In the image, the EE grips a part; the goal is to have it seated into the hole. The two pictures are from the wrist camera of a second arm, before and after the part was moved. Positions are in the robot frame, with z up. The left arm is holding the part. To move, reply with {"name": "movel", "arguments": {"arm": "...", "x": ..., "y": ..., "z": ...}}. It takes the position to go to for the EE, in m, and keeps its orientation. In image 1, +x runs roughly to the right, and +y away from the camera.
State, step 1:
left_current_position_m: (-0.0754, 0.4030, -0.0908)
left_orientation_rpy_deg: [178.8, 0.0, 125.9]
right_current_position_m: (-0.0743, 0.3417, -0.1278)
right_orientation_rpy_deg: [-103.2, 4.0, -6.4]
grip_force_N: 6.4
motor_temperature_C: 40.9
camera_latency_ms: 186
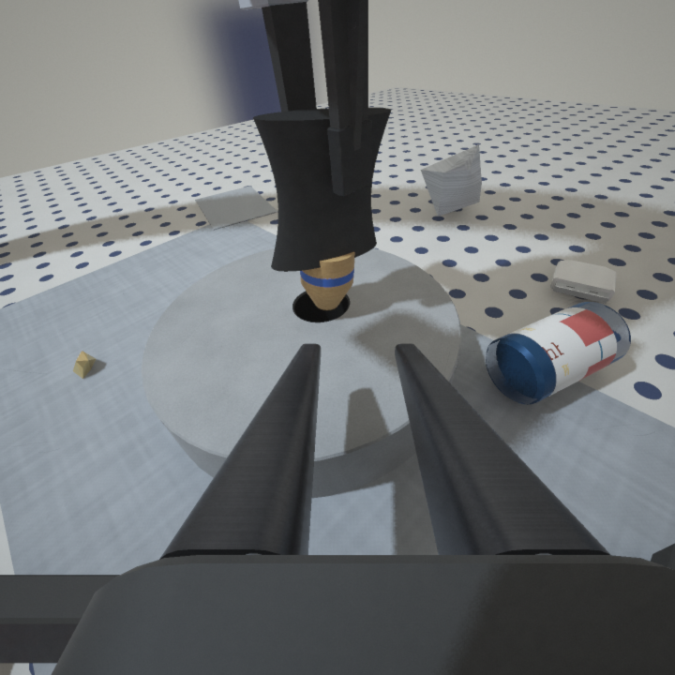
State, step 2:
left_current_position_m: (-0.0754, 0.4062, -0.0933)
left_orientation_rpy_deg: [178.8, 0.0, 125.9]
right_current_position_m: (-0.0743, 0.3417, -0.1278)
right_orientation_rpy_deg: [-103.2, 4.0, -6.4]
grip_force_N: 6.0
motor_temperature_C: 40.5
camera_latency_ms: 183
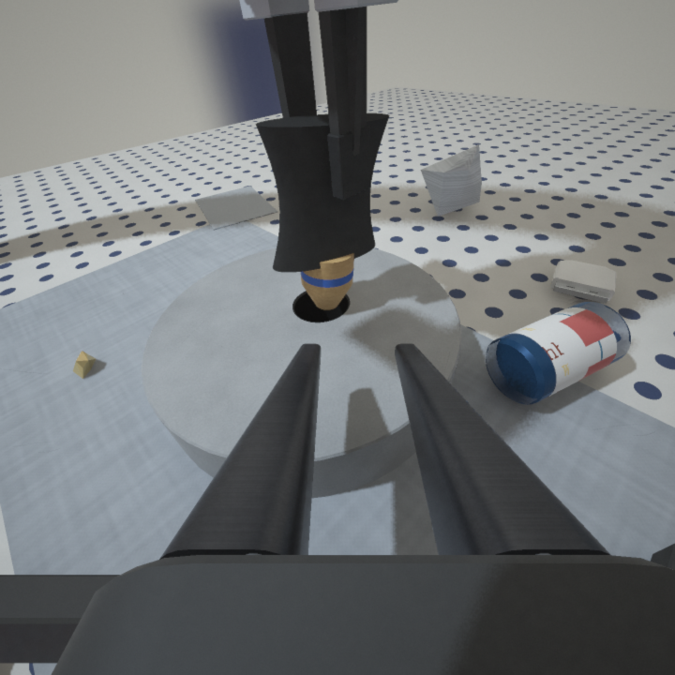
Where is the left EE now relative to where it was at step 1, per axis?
(0.0000, 0.0032, -0.0025)
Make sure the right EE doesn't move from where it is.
{"name": "movel", "arguments": {"arm": "right", "x": -0.0743, "y": 0.3417, "z": -0.1278}}
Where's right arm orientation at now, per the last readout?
[-103.2, 4.0, -6.4]
